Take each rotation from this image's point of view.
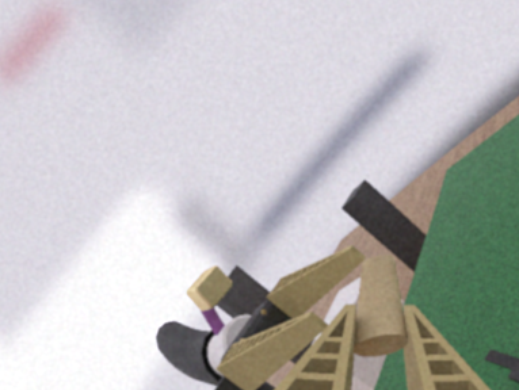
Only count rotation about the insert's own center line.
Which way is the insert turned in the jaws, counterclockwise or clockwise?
Counterclockwise
